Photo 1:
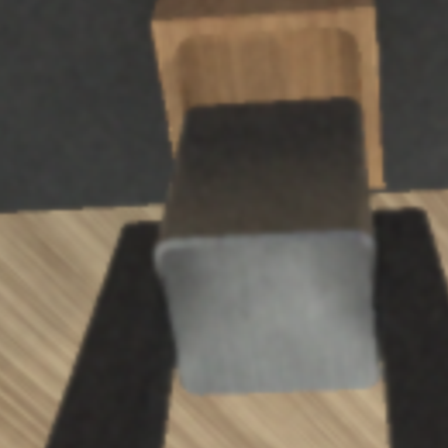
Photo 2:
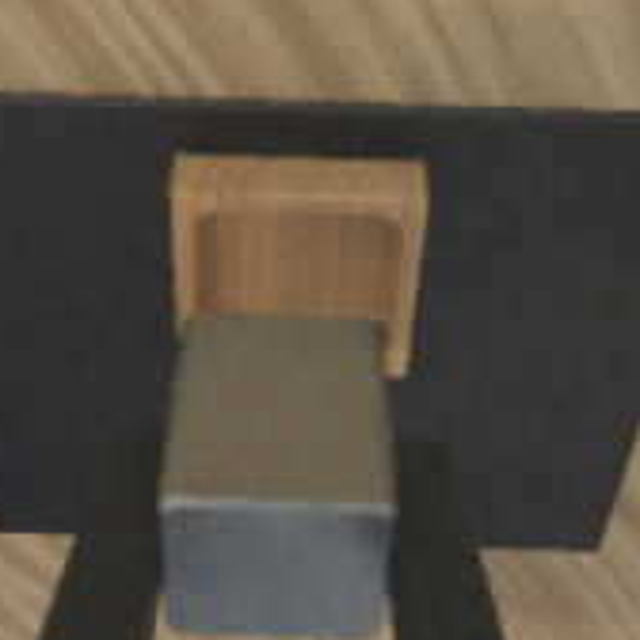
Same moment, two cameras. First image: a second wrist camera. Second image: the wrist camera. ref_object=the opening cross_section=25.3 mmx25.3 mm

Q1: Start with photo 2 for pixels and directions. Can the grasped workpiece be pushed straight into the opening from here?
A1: No. Shift the grasped workpiece 1.4 mm right. Then push it straight in.
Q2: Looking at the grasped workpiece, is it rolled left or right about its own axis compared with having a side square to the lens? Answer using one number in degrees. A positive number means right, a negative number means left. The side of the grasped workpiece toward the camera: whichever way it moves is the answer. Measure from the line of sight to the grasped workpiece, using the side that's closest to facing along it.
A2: 0
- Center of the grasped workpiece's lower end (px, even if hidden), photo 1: (279, 171)
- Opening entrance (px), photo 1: (272, 109)
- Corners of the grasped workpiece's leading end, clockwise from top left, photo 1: (186, 107), (357, 97), (365, 231), (207, 239)
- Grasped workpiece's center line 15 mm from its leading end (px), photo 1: (275, 253)
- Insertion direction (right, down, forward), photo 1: [0.03, -0.45, 0.89]
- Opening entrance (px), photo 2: (295, 292)
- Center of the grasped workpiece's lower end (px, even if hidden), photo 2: (281, 381)
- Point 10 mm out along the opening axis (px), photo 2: (294, 349)
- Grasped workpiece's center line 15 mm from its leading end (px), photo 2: (278, 489)
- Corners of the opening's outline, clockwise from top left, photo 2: (190, 209), (406, 215), (388, 366), (196, 360)
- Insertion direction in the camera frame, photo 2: [0.02, -0.60, 0.80]
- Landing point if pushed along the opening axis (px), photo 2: (284, 294)
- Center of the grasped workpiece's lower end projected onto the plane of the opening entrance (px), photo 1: (281, 107)
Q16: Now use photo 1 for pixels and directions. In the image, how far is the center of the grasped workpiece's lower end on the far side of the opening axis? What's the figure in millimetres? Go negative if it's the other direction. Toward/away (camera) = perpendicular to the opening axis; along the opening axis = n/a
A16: -0.5
